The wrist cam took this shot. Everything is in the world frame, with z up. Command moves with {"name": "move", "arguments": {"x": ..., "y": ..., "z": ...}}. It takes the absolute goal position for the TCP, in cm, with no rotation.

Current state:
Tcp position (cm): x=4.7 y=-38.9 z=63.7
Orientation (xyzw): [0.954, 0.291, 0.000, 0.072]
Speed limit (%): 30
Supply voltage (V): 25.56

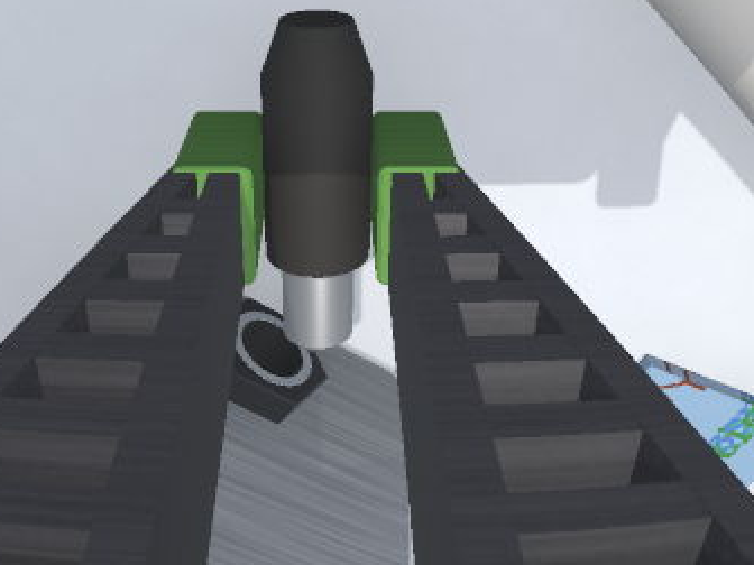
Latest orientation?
[0.954, 0.291, 0.000, 0.072]
